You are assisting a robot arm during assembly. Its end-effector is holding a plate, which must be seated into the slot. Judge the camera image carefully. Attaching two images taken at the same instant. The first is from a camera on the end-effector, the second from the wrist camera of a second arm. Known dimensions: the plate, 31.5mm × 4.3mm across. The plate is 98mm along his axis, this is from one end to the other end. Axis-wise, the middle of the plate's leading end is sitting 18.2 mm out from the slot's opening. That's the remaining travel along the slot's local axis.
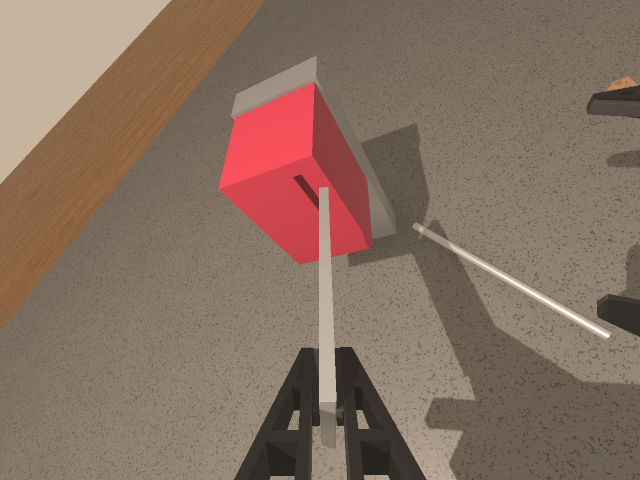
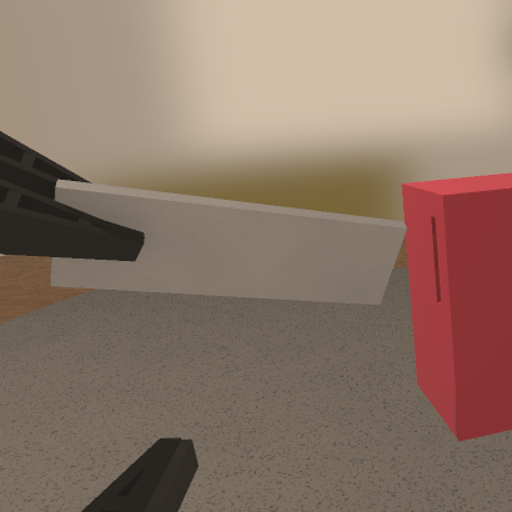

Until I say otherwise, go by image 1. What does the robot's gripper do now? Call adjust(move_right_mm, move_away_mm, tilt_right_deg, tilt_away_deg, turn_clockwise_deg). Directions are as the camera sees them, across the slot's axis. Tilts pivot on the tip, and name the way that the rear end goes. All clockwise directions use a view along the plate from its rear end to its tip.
adjust(-6.6, 6.6, 0, 16, -24)
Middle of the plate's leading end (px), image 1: (324, 214)
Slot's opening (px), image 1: (311, 194)
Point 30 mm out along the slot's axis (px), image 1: (310, 241)
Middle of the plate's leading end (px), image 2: (391, 264)
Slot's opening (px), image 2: (436, 260)
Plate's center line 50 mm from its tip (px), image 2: (238, 250)
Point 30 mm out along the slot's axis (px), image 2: (353, 272)
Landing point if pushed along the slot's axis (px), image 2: (443, 257)
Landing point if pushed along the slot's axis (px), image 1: (324, 186)

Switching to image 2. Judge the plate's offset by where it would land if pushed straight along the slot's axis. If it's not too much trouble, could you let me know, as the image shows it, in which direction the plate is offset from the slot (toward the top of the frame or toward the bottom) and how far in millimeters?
Toward the top of the frame, 1 mm
